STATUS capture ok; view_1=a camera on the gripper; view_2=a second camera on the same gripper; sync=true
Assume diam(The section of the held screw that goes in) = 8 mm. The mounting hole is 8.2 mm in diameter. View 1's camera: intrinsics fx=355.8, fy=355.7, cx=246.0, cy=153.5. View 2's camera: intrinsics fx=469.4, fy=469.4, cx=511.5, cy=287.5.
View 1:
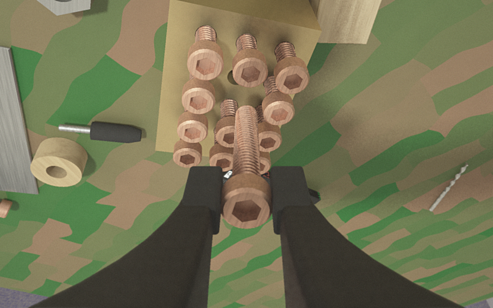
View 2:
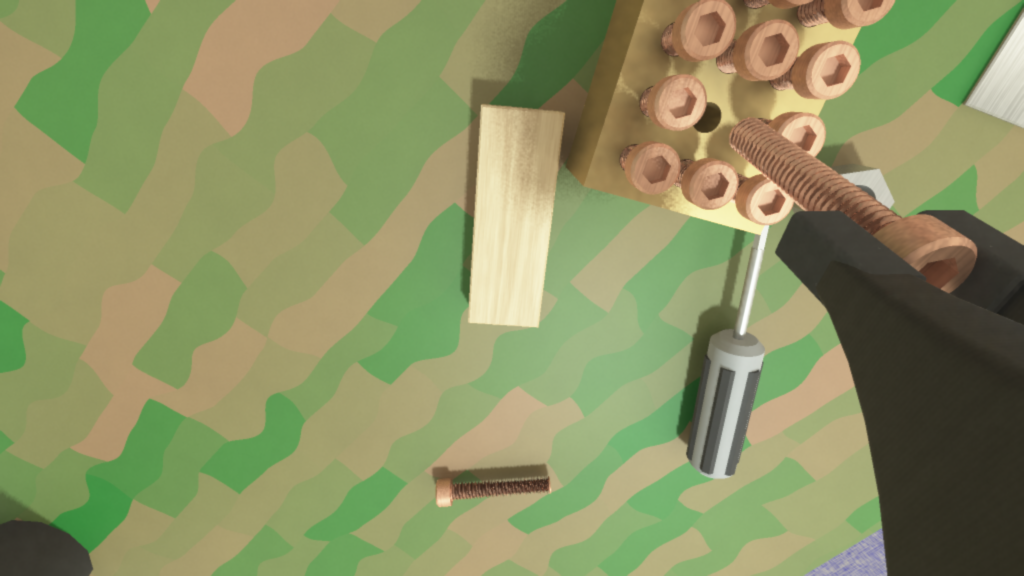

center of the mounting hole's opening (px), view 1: [237, 76]
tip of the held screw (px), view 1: [246, 114]
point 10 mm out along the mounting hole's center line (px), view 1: [238, 91]
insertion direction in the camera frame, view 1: [-0.07, -0.73, 0.68]
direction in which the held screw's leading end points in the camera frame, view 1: [0.00, -0.51, 0.86]
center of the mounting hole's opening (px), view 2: [706, 117]
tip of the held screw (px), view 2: [745, 133]
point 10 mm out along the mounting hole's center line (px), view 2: [722, 119]
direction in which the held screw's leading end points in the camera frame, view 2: [-0.09, -0.62, 0.78]
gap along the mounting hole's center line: 27 mm
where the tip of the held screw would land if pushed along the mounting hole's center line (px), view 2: [698, 126]
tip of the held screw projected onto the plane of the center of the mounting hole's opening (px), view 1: [241, 72]
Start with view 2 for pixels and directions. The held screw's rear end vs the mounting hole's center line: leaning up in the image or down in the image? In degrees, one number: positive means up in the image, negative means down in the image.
-15.6
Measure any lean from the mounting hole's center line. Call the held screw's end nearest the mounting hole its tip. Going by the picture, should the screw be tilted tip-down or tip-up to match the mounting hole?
tip-down
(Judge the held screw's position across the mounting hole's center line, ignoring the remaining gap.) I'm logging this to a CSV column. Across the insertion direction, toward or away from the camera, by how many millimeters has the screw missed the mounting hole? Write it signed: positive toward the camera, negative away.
2
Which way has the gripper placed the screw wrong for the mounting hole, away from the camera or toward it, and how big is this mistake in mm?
Toward the camera, 2 mm.
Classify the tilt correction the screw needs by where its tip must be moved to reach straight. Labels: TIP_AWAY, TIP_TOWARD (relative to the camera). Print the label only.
TIP_AWAY
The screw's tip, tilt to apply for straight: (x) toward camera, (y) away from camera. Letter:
y
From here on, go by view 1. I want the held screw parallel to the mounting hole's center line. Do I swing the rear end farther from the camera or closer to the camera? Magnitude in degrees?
16.4 degrees farther
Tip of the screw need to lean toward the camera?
Yes
